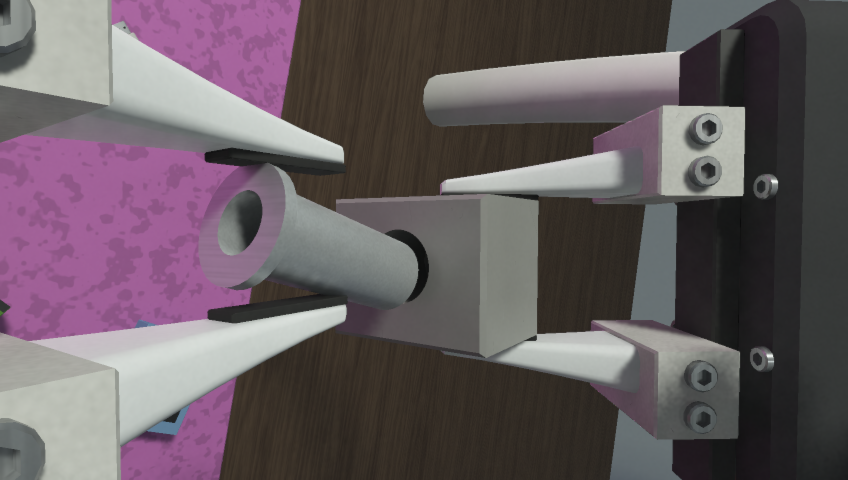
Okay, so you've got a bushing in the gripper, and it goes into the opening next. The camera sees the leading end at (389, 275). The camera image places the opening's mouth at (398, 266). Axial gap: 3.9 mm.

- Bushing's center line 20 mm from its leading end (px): (312, 247)
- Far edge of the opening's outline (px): (369, 269)
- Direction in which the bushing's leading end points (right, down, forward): [0.55, 0.27, 0.79]
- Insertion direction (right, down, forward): [0.56, -0.01, 0.83]
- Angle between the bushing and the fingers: 16.5 deg
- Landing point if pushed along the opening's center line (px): (401, 273)

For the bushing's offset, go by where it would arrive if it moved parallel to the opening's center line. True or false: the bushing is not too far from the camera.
True

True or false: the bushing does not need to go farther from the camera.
False

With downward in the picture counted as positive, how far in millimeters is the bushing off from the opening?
+1 mm

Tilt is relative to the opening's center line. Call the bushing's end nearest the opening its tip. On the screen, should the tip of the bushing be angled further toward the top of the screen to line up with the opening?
Yes
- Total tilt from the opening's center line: 16.3 deg
